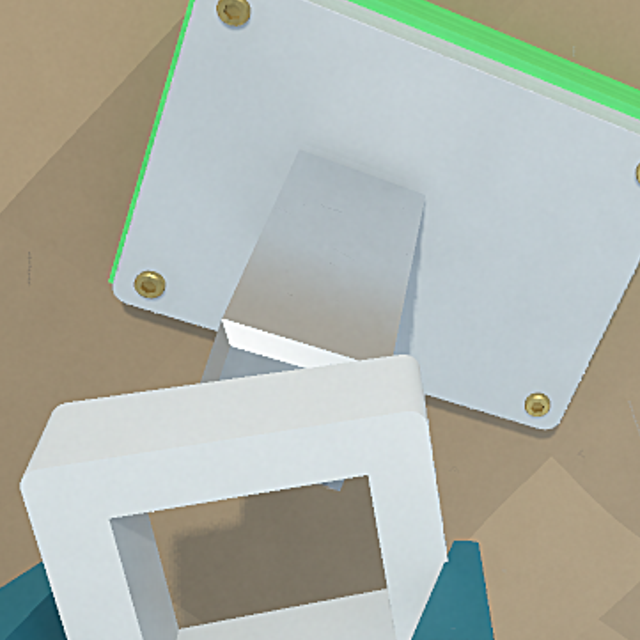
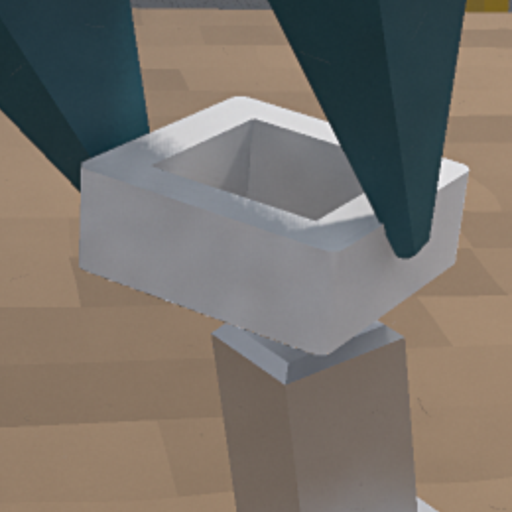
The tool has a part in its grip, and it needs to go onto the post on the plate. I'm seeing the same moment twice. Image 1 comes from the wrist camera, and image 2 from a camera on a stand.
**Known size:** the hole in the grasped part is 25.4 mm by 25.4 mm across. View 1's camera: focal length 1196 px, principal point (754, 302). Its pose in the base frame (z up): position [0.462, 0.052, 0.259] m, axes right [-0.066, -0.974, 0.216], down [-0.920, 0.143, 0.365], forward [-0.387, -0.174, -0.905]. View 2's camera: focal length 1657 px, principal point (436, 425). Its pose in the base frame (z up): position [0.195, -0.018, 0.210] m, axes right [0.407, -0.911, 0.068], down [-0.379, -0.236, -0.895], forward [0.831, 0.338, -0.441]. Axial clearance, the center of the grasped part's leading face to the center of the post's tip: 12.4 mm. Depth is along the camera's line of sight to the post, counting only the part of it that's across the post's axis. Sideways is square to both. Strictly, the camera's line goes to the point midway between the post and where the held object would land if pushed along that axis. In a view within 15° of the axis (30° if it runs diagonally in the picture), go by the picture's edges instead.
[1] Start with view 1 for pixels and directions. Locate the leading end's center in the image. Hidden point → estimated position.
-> (271, 521)

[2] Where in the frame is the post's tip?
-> (280, 418)

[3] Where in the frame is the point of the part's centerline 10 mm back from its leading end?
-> (266, 570)

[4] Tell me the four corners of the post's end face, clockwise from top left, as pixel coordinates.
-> (230, 345), (367, 386), (326, 485), (194, 450)

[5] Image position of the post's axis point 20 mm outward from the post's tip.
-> (246, 521)

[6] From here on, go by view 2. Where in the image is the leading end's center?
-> (273, 264)

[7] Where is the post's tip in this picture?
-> (305, 323)

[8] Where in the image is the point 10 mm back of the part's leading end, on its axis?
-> (279, 198)

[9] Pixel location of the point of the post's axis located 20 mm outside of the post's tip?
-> (292, 197)

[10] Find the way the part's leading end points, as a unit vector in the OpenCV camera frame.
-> [-0.13, 0.86, 0.50]

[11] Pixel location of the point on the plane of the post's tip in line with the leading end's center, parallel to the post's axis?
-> (282, 342)

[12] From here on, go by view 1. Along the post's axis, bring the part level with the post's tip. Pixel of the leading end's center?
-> (289, 459)

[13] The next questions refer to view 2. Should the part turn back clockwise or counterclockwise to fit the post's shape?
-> clockwise

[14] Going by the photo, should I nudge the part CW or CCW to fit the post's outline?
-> Nudge it 26° CW.

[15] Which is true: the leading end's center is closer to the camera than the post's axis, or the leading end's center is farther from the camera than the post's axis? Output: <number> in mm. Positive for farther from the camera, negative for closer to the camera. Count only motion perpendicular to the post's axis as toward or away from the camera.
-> -5.3

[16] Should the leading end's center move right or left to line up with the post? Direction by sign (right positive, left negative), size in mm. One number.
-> 3.6

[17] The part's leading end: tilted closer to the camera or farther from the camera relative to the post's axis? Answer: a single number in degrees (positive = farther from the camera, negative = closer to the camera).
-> 0

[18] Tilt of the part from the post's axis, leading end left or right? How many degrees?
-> 11° left

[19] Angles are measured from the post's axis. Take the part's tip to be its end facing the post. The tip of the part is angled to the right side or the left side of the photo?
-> It is angled to the left side.
